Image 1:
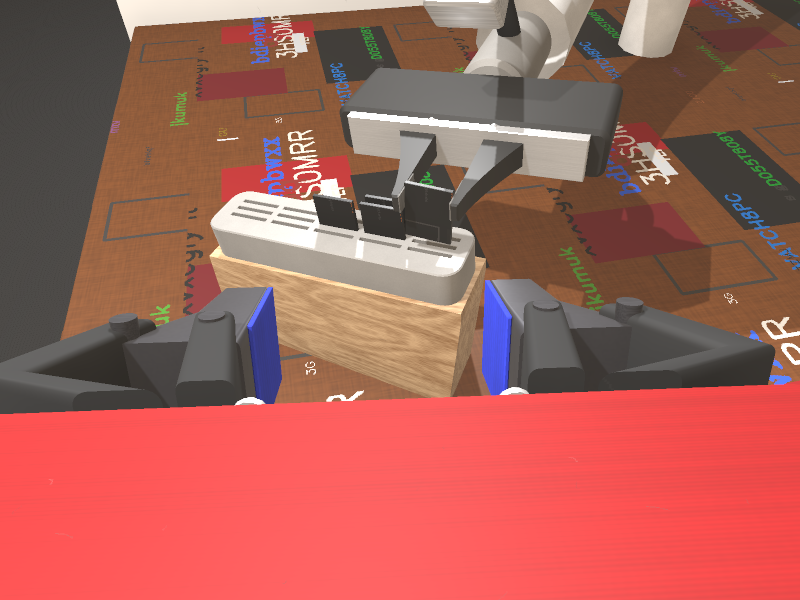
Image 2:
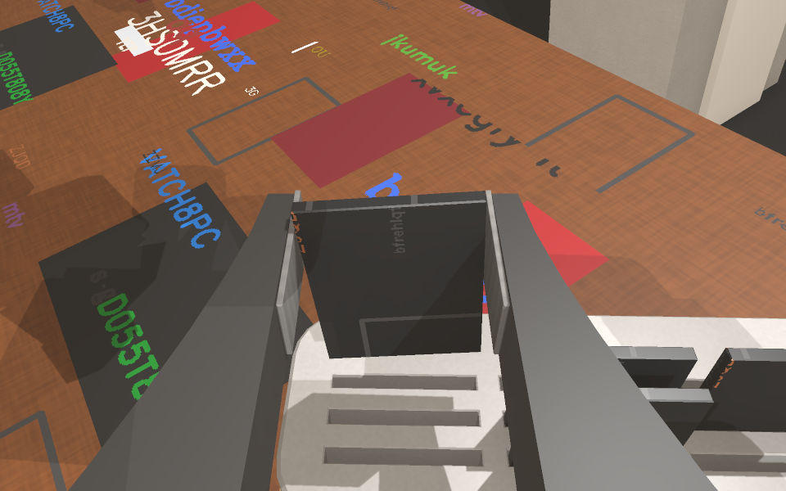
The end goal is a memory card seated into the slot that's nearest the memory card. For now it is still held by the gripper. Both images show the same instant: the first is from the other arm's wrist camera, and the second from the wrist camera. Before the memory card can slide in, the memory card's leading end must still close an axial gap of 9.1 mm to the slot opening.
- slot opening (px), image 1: (429, 252)
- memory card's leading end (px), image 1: (428, 238)
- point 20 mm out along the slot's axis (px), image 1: (426, 221)
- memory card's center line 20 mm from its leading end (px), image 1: (428, 206)
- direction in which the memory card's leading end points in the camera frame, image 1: [0.03, 0.68, 0.73]
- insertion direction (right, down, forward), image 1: [0.10, 0.70, 0.71]
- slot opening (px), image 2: (403, 381)
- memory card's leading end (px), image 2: (404, 350)
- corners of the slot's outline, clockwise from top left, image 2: (332, 373), (475, 376), (476, 389), (331, 386)
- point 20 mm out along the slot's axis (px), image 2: (405, 307)
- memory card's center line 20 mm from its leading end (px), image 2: (395, 266)
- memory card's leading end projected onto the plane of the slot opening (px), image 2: (403, 381)
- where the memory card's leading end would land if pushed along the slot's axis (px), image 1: (429, 252)
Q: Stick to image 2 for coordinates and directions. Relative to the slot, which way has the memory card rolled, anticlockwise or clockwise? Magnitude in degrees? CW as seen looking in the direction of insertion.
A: 1.1 degrees anticlockwise
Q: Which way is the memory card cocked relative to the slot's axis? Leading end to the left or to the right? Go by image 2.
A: right
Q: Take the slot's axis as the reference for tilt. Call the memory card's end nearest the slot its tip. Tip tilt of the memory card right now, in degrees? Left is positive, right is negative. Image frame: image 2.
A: -4.5°
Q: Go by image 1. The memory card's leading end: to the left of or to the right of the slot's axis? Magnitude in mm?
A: 0 mm
